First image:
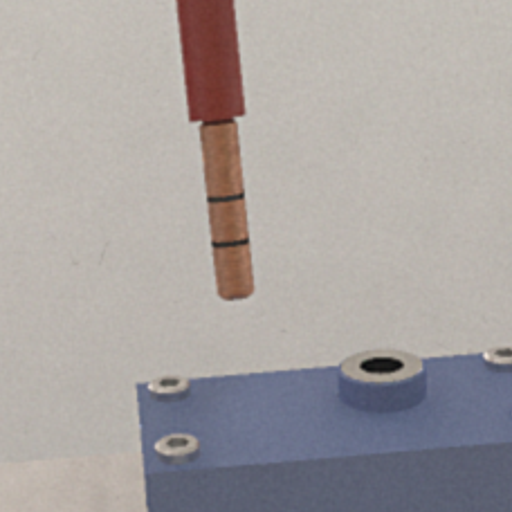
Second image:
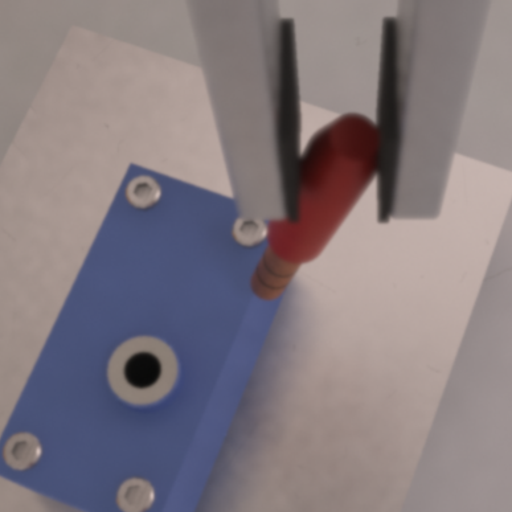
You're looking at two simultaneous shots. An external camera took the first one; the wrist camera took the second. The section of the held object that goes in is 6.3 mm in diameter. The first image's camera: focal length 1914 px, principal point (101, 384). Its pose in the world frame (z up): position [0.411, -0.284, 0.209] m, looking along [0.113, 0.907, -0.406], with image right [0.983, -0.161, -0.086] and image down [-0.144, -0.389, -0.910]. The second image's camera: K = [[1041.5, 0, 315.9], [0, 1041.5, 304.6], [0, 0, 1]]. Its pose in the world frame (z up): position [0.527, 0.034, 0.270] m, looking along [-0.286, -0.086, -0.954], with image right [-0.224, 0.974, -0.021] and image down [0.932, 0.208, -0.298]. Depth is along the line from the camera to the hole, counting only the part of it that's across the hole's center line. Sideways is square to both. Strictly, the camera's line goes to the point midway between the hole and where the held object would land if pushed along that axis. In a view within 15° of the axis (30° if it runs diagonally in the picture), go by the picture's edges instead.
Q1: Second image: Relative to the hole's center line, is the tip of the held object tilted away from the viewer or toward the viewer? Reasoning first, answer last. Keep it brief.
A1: Tip at (266, 284)
50 mm back along its center line: (323, 189)
If it were straight, that would be at (242, 168)
The difference has a component of 47.7 px toward the viewer
At about 6.79 px/mm, that's 47.7 / 6.79 = 7.0 mm
Its tail end leans asin(7.0 / 50) = 8° that way, so its tip points away from the viewer
So: Away
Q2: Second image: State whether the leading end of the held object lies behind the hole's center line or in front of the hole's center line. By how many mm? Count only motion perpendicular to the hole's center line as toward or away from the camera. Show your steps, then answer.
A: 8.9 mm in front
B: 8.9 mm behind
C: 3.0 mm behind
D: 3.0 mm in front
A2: The second image: tip at (266, 284), hole at (142, 370)
The first image: tip at (236, 298), hole at (381, 365)
Let g be the gap along the axis, d the offset away from the second image's camera, and s the offset to the right in the second image
s ≈ 27.0 mm
In the second image it looks -1.0 mm out along the axis: 0.3 g + 0.93 d - 0.22 s = -1.0
In the first image it looks 12.0 mm out along the axis: 0.91 g - 0.33 d + 0.24 s = 12.0
Solving: g = 7.2 mm, d = 3.0 mm
So: C
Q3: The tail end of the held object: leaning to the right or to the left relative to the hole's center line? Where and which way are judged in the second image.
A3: Right
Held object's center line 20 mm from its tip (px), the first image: (223, 178)
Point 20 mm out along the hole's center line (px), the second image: (121, 341)
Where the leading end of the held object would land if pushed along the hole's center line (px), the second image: (269, 296)
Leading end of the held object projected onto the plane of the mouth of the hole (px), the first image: (238, 337)
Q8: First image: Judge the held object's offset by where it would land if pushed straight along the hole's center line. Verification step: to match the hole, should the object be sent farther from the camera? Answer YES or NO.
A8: NO
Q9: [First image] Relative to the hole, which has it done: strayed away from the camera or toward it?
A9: away
